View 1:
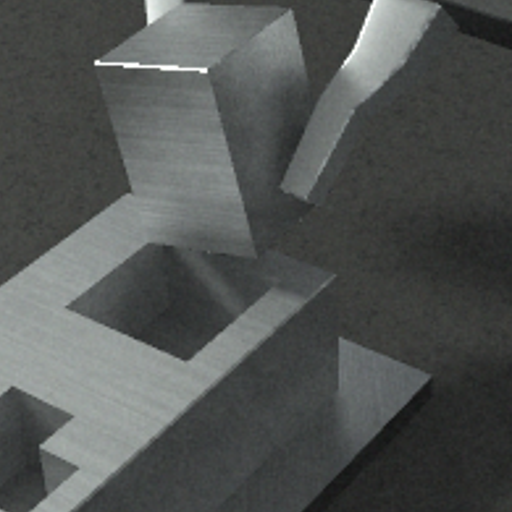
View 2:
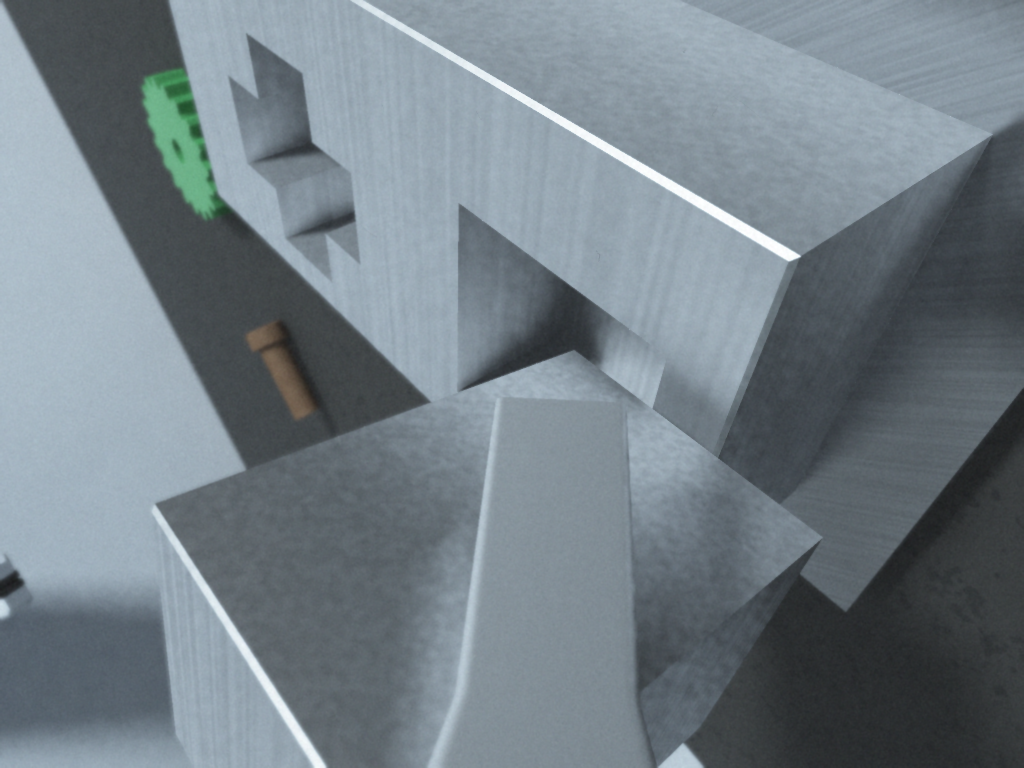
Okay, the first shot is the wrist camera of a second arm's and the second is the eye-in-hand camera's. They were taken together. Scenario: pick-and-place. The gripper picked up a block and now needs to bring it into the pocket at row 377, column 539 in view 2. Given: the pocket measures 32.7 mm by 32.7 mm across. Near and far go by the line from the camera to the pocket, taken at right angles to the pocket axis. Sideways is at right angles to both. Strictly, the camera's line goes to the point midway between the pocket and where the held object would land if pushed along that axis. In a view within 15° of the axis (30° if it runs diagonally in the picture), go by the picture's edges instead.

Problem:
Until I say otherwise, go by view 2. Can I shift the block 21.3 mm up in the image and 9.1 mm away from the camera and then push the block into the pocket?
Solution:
Not yet. Tilt the block's rear end 6 degrees down in the image and 11 degrees away from the camera, pivoting on its leading end. Twist it 2 degrees clockwise, as seen from its rear end. Then make that move, and slide it straight in.
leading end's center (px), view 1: (241, 217)
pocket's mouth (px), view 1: (173, 293)
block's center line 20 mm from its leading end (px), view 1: (219, 135)
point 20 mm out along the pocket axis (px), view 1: (166, 216)
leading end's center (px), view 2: (640, 538)
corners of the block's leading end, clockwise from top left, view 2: (576, 349), (825, 535), (702, 724), (518, 540)
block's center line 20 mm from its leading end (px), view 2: (498, 630)
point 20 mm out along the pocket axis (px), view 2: (406, 457)
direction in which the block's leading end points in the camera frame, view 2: [0.73, -0.28, 0.63]
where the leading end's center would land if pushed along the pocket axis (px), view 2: (681, 505)
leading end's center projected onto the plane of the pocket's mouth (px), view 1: (243, 241)
